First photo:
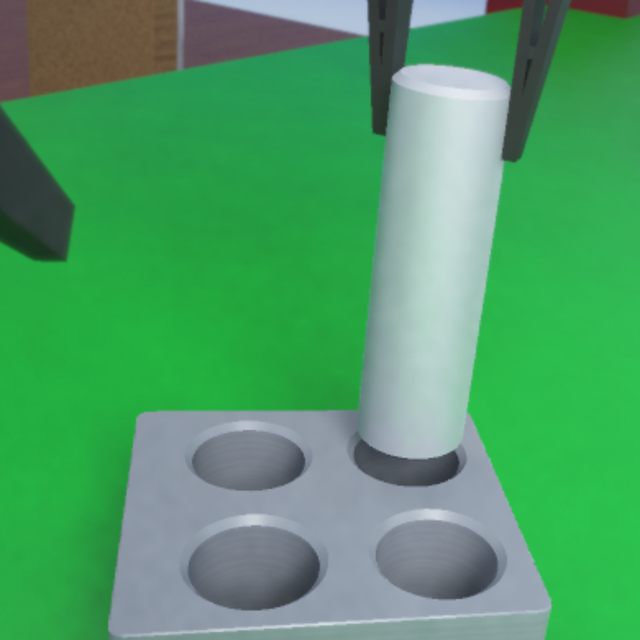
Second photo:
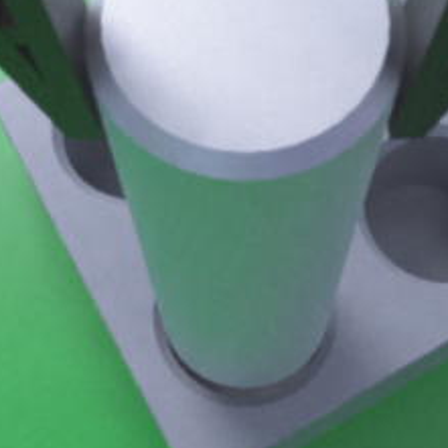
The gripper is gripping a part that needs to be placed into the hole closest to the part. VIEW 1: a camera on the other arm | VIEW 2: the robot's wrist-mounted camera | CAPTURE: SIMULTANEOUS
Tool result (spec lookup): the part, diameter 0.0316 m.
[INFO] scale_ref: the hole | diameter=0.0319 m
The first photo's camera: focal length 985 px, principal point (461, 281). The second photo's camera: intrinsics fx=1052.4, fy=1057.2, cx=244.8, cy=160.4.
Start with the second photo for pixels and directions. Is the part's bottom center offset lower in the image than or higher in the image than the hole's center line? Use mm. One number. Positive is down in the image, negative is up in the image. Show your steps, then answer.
Bottom at (245, 305), hole at (245, 313)
Gap along the axis ≈ 6.0 mm
Pushed straight in, it lands at (245, 313)
Its miss has a component of 0.3 px up in the image
Scale that way ≈ 5.05 px/mm
Offset = 0.3 / 5.05 = 0.1 mm
So: -0.1

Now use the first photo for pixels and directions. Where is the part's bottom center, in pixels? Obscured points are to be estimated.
(409, 434)

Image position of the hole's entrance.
(407, 451)

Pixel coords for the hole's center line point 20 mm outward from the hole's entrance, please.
(414, 393)

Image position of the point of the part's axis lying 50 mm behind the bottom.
(428, 280)

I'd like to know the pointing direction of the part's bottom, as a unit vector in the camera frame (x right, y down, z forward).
[-0.13, 0.91, 0.38]

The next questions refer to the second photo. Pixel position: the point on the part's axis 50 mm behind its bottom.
(245, 217)

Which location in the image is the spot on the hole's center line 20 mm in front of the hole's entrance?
(245, 285)

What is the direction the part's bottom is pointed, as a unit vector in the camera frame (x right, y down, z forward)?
[0.00, 0.38, 0.92]

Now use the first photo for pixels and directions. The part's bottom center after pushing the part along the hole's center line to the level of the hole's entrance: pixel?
(407, 451)
